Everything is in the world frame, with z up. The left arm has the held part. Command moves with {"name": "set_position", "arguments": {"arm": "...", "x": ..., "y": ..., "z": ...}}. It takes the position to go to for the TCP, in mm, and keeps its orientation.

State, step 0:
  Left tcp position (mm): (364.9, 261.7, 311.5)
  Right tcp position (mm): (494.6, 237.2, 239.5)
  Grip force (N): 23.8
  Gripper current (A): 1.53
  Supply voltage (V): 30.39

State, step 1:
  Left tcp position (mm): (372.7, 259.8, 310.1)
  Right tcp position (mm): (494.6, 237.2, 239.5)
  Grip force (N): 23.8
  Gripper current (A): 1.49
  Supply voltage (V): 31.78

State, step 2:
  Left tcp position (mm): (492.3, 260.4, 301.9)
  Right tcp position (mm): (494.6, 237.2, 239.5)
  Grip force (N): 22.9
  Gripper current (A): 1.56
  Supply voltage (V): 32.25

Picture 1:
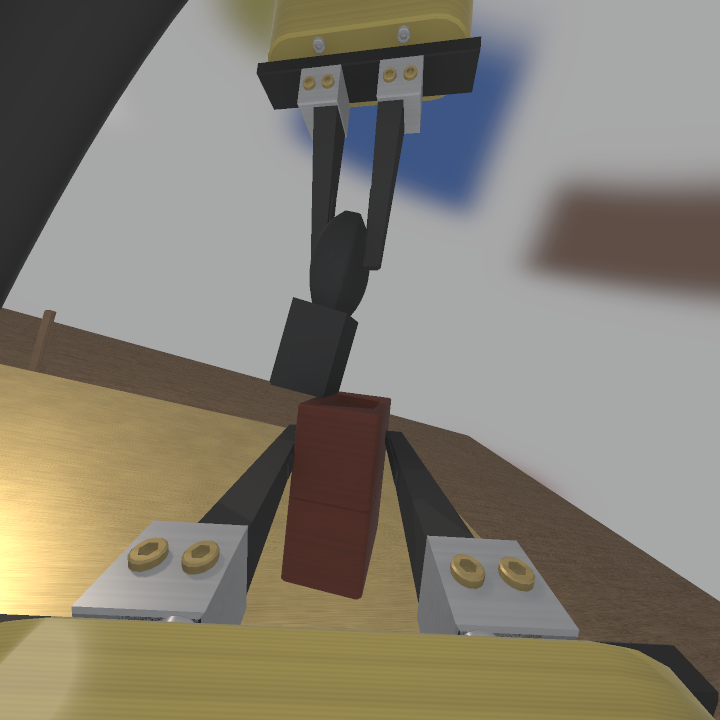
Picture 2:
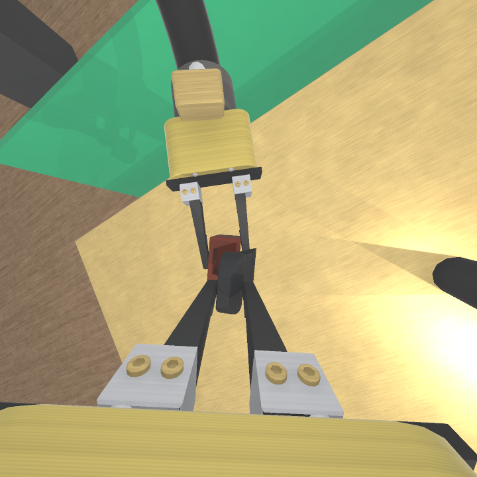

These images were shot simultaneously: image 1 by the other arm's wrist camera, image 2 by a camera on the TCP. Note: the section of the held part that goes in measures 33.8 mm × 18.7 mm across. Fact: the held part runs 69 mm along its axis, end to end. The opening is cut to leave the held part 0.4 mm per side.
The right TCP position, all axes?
(494.6, 237.2, 239.5)
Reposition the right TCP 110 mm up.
{"name": "set_position", "arguments": {"arm": "right", "x": 494.6, "y": 237.2, "z": 349.5}}
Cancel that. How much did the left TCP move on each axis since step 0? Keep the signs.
(127.4, -1.3, -9.6)
